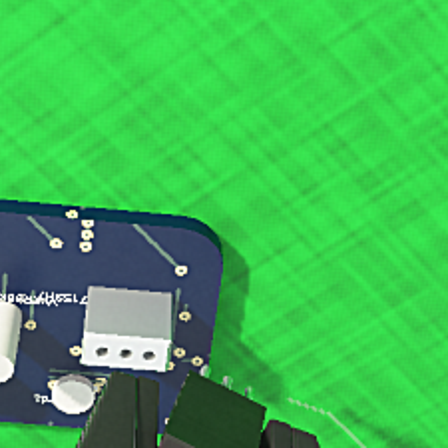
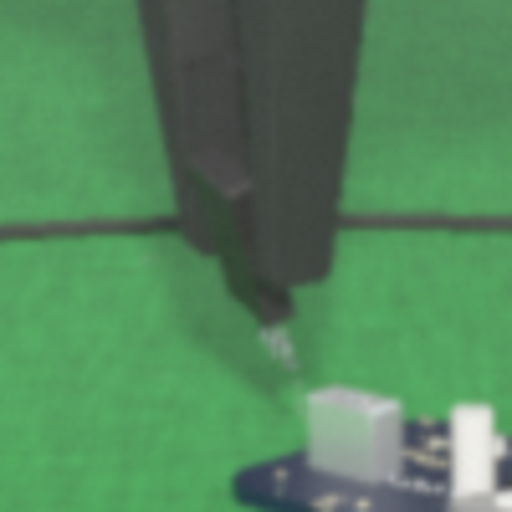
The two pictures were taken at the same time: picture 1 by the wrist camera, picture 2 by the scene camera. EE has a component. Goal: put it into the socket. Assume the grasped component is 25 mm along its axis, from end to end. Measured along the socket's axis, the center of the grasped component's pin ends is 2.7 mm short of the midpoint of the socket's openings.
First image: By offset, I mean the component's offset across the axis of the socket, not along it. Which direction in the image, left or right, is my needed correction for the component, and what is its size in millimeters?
Left, 10.9 mm
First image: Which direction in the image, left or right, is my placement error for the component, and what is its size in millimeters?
Right, 10.9 mm
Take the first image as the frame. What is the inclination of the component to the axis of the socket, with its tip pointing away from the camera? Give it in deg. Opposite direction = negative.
+25.1
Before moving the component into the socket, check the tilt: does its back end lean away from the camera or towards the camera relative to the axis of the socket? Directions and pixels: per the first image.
Towards
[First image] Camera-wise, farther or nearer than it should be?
Farther
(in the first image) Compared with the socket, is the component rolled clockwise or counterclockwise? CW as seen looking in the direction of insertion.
Clockwise
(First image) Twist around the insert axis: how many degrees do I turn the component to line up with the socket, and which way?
16.7°, counterclockwise
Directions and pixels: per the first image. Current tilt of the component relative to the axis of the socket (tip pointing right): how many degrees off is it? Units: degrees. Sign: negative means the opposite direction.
+7.2
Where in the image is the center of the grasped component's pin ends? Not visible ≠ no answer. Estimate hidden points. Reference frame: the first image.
[227, 380]
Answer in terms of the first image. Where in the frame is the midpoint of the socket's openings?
[126, 354]
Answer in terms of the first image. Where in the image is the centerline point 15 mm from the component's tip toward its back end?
[212, 433]
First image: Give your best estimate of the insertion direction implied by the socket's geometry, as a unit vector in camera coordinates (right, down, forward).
[0.00, -0.44, 0.90]
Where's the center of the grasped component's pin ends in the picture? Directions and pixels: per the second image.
[277, 354]
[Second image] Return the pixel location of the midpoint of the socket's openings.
[353, 398]
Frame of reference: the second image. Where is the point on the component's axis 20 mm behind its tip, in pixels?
[233, 205]
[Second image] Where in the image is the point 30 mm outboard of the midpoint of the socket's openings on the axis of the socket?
[343, 111]
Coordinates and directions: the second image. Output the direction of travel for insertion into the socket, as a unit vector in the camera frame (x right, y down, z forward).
[0.00, 0.96, 0.29]
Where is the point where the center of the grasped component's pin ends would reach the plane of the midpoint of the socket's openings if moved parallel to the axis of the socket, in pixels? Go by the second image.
[278, 380]
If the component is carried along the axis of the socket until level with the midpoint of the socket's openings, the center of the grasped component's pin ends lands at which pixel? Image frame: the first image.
[227, 361]
